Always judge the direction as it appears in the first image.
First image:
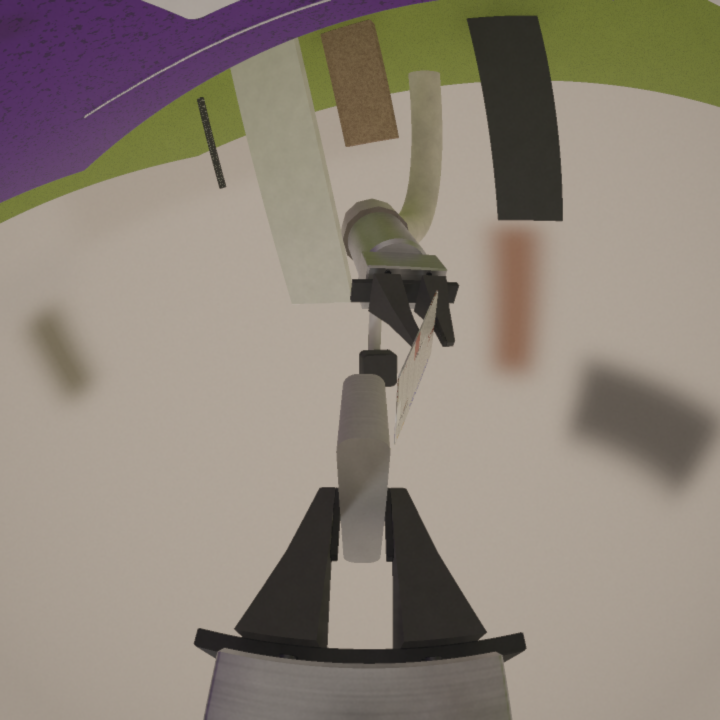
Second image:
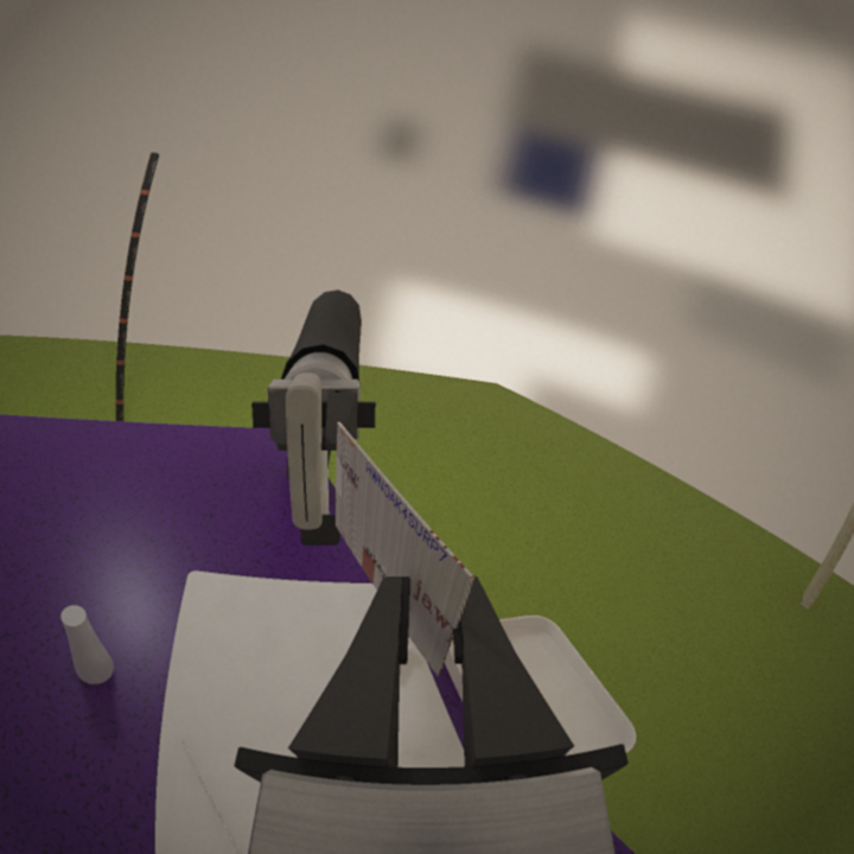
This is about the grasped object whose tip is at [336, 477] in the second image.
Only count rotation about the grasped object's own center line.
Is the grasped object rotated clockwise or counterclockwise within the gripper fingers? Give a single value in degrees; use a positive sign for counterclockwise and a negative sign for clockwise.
10

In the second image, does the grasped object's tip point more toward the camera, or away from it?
Away
